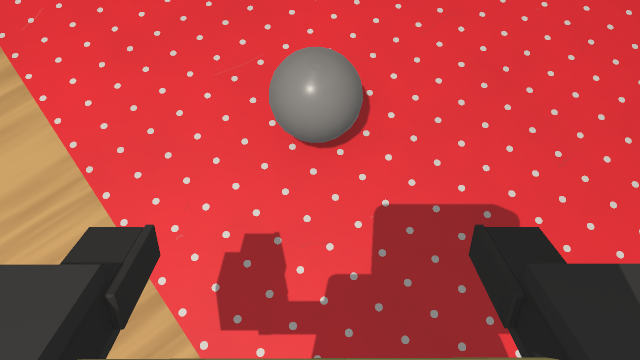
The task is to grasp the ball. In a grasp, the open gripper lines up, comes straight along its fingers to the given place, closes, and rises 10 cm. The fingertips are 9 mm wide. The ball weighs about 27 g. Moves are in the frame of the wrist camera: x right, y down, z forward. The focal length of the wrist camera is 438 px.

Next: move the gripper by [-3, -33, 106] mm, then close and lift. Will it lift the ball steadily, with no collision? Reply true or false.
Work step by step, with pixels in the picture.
Open fingertips: [233, 142] and [391, 142]
Their height above the table: 7 mm
Way in: clear.
The fingers overlap it by 9 mm from their tips.
They only catch its edge, so the first finger pushes it aside.
Answer: false

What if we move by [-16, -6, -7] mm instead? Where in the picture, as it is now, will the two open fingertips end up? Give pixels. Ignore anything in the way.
[77, 217] and [413, 217]

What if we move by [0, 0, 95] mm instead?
[234, 210] and [401, 210]
